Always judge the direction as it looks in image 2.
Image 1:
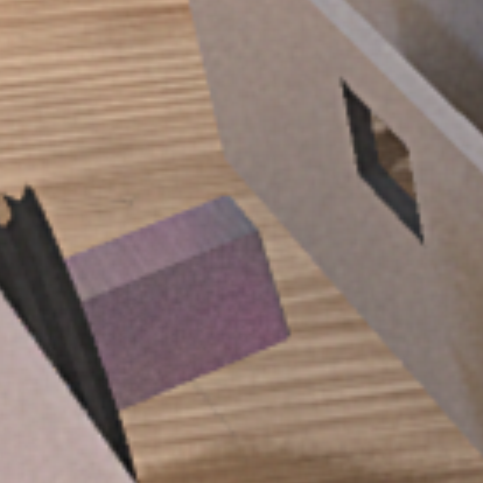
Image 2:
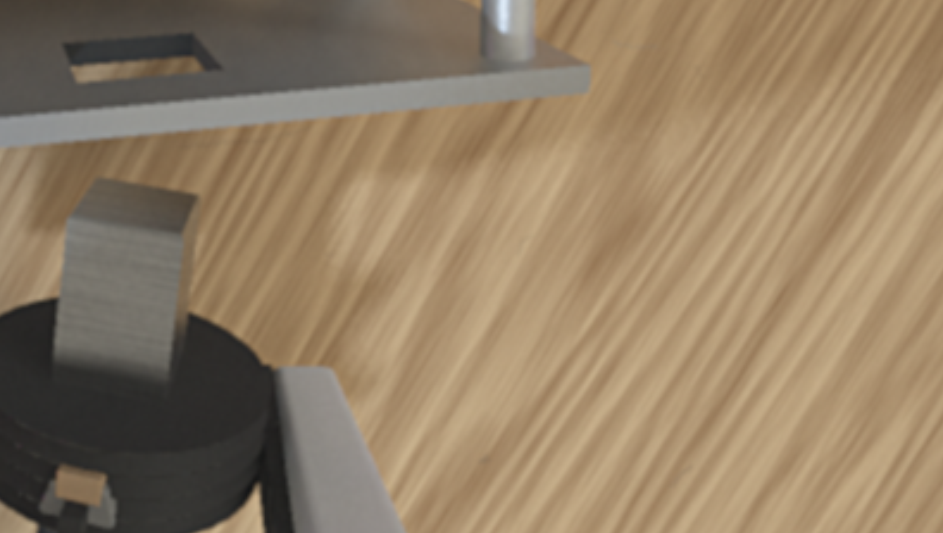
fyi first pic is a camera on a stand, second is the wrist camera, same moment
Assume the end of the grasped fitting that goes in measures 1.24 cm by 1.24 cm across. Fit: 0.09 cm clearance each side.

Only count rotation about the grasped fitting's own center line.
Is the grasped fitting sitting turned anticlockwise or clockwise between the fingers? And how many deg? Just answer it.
clockwise, 13 deg
